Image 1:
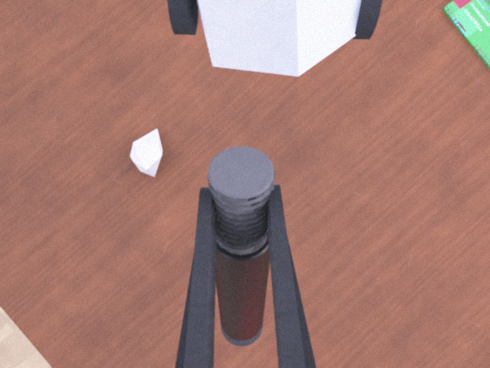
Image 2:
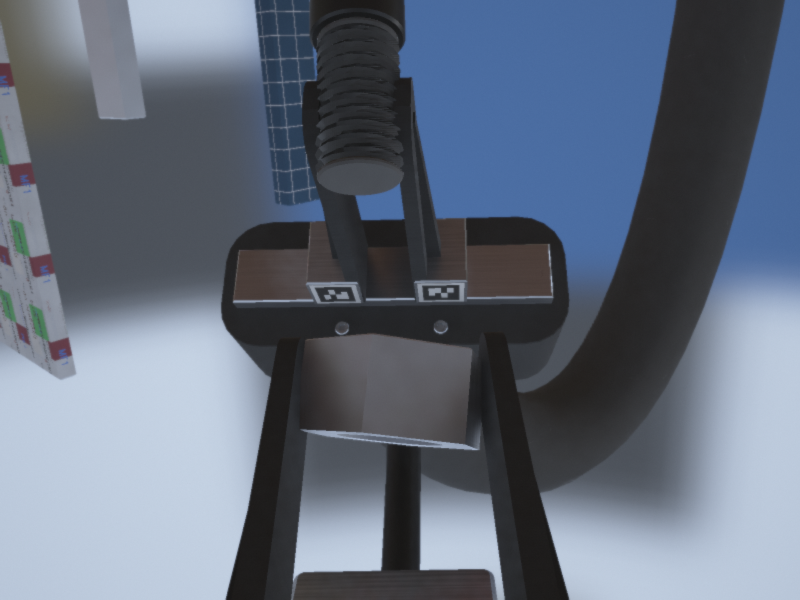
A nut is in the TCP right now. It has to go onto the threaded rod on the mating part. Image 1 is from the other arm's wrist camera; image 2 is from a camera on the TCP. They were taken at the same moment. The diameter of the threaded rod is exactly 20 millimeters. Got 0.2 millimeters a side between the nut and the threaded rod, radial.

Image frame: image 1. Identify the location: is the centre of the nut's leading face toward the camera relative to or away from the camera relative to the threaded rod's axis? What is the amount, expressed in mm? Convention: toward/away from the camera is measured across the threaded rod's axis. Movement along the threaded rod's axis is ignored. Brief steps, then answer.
Image 1: leading end at [276, 26], threaded rod at [241, 170]
Image 2: leading end at [398, 352], threaded rod at [359, 180]
Let g be the gap along the axis, d the offset away from image 1's camera, and s the offset to the right in image 1
s ≈ 7.6 mm
In image 1 it looks 32.2 mm out along the axis: 0.62 g + 0.79 d - 0.04 s = 32.2
In image 2 it looks 33.5 mm out along the axis: 0.92 g - 0.39 d - 0.02 s = 33.5
Solving: g = 40.5 mm, d = 9.3 mm
Answer: away, 9.3 mm
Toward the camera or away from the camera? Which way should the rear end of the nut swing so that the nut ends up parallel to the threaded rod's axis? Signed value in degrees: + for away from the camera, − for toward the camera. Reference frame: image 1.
0
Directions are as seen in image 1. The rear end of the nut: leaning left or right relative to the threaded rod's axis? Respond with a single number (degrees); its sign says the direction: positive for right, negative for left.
-7
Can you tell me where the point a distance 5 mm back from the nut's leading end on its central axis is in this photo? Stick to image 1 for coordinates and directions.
[274, 6]
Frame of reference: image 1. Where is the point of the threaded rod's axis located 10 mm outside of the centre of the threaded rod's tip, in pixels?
[241, 147]
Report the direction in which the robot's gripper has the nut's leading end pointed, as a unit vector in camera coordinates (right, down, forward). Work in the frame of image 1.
[0.12, 0.60, 0.79]
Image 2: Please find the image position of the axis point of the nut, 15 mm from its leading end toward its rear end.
[390, 429]
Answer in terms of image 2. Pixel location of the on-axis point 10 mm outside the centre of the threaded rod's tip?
[360, 222]
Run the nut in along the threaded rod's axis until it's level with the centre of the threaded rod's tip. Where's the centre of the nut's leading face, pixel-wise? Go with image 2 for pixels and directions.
[393, 161]
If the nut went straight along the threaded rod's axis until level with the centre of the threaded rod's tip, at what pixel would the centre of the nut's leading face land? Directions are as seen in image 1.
[267, 146]
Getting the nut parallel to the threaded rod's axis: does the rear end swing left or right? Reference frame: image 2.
right
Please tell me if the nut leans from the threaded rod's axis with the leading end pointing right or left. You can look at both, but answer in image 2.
right
